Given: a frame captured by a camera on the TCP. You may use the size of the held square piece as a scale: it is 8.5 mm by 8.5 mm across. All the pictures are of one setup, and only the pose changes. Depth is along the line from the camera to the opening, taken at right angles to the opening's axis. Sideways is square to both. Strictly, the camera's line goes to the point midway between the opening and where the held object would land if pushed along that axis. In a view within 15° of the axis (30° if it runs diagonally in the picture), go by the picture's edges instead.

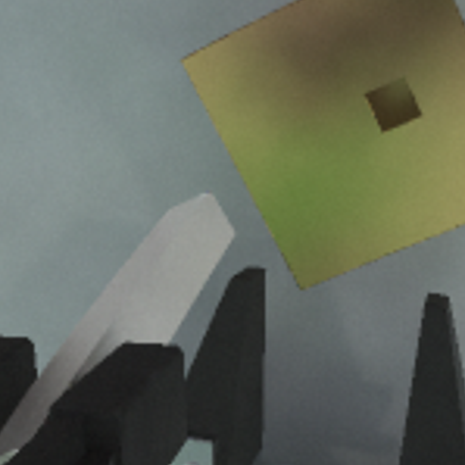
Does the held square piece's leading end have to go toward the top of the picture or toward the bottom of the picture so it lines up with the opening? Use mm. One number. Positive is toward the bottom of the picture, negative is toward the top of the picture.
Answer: -10.9
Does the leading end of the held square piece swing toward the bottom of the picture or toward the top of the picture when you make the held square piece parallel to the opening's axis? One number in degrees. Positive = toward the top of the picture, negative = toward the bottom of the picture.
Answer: -7.6
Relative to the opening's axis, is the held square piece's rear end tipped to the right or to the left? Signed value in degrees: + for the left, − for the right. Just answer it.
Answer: +3.2
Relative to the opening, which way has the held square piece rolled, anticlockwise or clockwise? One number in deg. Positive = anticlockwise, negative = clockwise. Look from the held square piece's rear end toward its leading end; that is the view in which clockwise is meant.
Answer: -0.5
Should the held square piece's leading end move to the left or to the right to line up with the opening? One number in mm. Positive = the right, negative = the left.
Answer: +28.5
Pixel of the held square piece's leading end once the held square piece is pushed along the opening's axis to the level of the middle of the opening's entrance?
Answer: [264, 154]
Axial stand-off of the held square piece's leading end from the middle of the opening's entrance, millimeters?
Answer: Hard to tell when looking along the axis: probably 35 to 53 mm. A look from the side would settle it.

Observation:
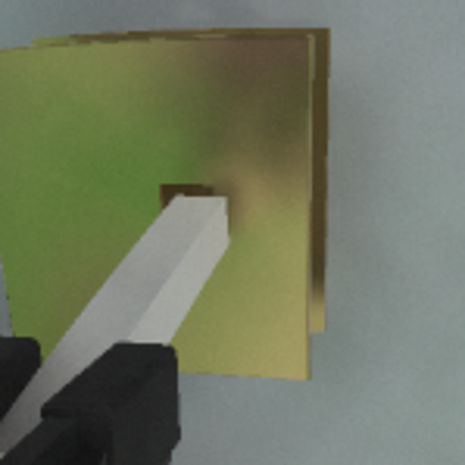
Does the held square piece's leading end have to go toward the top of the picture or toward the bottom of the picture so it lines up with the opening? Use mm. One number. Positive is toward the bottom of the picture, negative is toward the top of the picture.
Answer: -0.4
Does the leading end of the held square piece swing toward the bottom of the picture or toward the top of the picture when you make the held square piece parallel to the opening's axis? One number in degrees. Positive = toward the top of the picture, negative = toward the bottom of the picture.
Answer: -8.2
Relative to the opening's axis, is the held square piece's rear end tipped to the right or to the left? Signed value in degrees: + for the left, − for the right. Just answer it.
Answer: +3.5
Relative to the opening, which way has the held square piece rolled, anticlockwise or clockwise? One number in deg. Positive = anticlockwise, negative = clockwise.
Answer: 0.0
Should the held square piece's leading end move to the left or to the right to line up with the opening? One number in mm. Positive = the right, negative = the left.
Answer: -3.7
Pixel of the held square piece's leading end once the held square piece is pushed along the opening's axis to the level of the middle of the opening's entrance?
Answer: [208, 213]
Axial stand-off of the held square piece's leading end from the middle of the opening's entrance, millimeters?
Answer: 3.6 mm

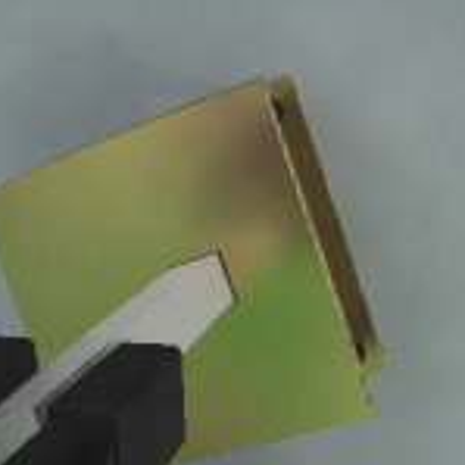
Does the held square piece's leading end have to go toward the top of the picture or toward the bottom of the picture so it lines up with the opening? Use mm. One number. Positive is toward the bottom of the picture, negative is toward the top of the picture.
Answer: +0.1
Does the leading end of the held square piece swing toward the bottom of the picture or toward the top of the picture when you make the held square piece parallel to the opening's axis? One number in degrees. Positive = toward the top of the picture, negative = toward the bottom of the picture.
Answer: +0.1
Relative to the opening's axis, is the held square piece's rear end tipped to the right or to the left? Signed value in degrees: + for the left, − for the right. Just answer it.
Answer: +0.3
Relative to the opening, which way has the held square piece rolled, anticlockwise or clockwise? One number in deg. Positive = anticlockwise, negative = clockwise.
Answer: 0.0
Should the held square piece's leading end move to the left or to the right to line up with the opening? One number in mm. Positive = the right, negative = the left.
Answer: +0.2
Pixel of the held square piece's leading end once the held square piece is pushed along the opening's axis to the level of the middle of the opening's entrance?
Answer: [203, 283]
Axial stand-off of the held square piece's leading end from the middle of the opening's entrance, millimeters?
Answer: 0.2 mm

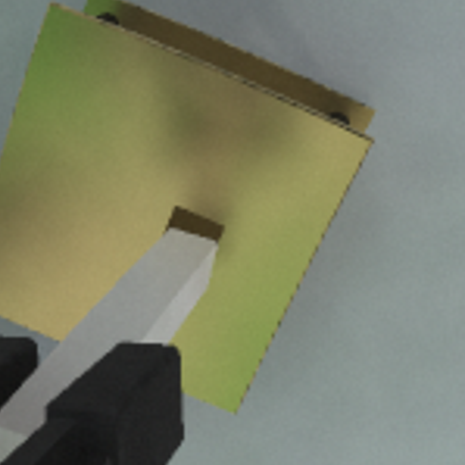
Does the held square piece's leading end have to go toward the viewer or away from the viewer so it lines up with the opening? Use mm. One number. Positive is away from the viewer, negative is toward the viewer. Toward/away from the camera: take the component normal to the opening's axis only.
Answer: -0.5
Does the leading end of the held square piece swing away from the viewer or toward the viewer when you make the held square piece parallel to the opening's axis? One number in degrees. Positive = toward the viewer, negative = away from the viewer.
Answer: +1.4
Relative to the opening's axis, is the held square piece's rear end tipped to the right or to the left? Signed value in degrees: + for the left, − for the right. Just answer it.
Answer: +5.4
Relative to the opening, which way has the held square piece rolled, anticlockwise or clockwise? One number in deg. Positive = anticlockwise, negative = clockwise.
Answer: +9.5
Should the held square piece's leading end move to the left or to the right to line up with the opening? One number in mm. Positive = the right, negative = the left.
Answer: -1.4
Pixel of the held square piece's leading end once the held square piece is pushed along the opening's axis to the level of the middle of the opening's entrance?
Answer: [195, 245]
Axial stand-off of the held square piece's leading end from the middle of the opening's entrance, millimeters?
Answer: 5.5 mm

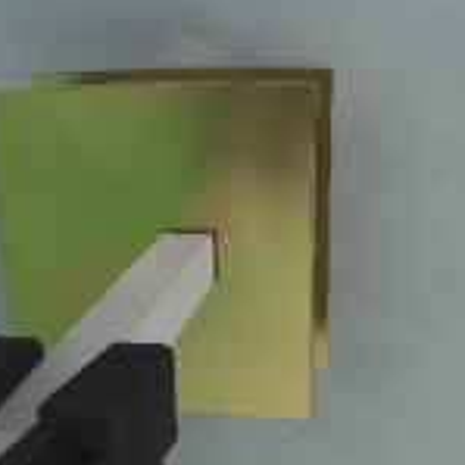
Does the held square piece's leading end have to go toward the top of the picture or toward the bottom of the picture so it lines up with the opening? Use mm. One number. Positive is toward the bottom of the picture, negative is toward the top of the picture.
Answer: 0.0
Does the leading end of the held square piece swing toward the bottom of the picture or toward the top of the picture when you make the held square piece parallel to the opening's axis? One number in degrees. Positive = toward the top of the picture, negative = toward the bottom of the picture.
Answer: 0.0
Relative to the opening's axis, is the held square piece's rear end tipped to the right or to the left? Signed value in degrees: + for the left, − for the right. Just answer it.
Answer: 0.0
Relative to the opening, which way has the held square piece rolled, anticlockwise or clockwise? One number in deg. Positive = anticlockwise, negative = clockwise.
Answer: 0.0
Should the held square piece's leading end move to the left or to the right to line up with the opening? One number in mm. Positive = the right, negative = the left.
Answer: 0.0
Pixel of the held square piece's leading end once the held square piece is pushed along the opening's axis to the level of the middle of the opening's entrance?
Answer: [190, 255]
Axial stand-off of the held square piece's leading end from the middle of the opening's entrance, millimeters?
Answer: 0.9 mm

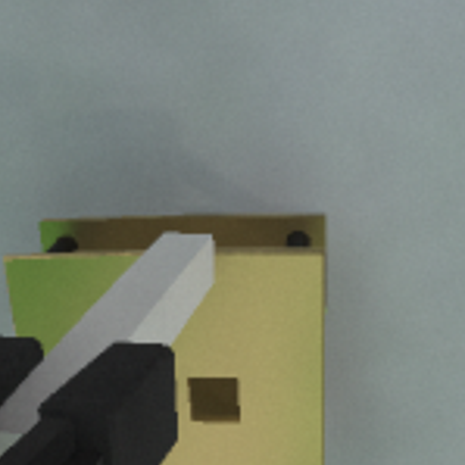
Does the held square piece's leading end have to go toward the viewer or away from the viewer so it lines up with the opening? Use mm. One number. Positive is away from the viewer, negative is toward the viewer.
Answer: +27.5
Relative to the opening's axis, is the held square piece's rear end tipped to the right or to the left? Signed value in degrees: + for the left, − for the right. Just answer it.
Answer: +7.1
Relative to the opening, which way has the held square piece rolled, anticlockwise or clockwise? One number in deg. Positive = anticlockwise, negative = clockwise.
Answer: -1.1
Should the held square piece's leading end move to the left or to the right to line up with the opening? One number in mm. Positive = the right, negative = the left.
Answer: +12.1
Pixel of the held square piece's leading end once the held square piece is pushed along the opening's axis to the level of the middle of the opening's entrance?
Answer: [192, 249]
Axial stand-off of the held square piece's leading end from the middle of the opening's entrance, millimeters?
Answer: 4.0 mm
